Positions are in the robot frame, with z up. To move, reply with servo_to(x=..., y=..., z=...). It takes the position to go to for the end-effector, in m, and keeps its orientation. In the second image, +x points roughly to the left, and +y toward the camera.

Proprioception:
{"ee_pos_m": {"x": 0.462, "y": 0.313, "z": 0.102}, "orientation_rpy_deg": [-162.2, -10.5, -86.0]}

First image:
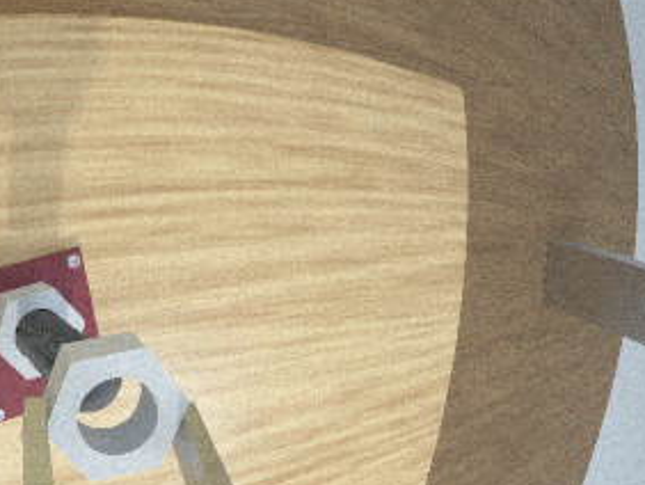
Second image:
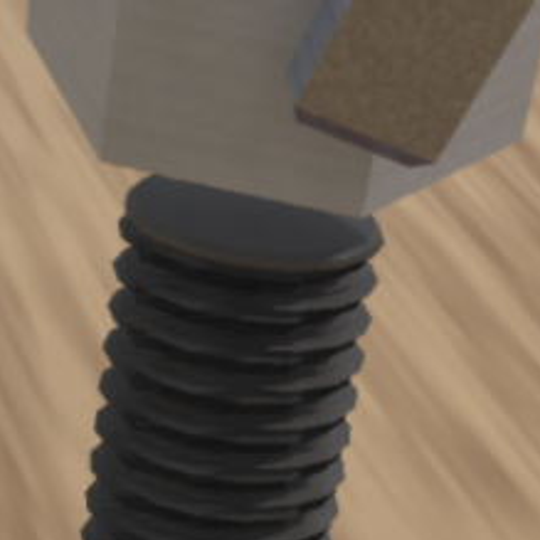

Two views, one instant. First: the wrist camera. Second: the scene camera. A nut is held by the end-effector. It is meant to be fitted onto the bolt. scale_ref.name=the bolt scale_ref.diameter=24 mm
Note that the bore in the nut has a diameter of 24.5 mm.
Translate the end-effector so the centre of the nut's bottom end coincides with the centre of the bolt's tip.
servo_to(x=0.462, y=0.313, z=0.091)
